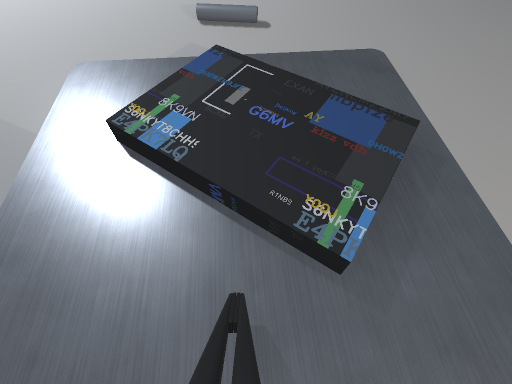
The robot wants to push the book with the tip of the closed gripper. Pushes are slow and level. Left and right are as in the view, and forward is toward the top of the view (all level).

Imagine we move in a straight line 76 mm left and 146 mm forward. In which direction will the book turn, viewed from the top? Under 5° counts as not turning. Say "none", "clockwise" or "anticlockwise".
clockwise

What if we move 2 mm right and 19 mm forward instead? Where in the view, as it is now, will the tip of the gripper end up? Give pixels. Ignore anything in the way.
[241, 264]

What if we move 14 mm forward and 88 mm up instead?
[224, 187]

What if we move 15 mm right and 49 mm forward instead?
[262, 221]

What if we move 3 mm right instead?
[242, 297]

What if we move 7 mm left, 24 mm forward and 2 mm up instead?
[227, 255]
